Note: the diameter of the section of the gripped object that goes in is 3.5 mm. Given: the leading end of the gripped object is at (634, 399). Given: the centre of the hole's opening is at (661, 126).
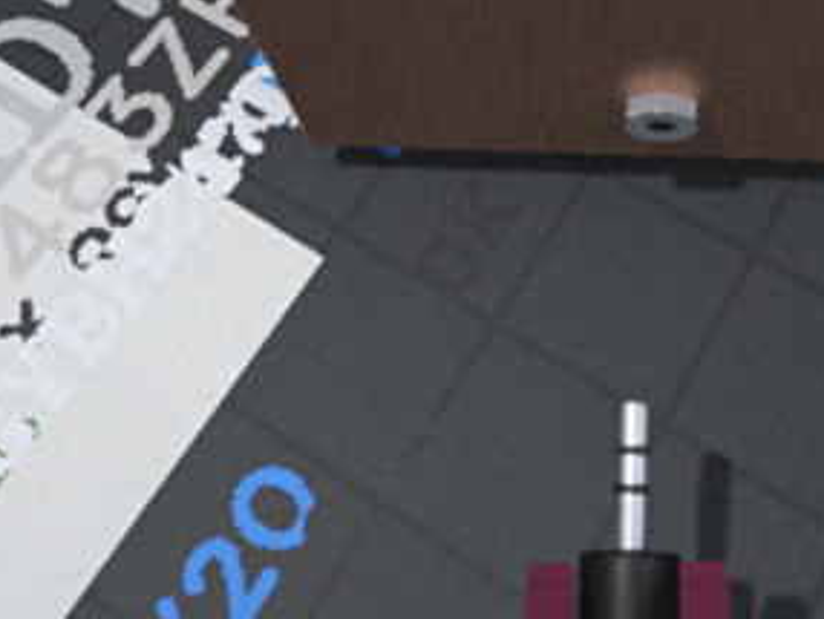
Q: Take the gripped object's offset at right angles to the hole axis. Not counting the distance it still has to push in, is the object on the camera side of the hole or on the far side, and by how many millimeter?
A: On the camera side, 10 mm.

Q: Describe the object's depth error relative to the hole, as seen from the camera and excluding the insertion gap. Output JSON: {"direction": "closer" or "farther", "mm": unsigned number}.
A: {"direction": "closer", "mm": 10}

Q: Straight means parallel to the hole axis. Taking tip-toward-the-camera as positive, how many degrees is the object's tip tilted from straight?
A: 10 degrees

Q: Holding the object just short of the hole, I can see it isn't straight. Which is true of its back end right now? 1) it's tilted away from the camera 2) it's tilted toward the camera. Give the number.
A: 1

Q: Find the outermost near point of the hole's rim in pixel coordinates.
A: (661, 120)

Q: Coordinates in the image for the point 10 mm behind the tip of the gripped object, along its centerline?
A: (631, 508)

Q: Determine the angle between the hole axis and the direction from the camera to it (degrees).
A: 66°

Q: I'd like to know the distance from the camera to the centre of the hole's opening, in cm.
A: 15.8 cm

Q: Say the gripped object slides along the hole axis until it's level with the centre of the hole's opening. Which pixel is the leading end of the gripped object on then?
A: (643, 90)

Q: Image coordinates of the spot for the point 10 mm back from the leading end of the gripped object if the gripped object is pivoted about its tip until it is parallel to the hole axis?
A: (631, 507)
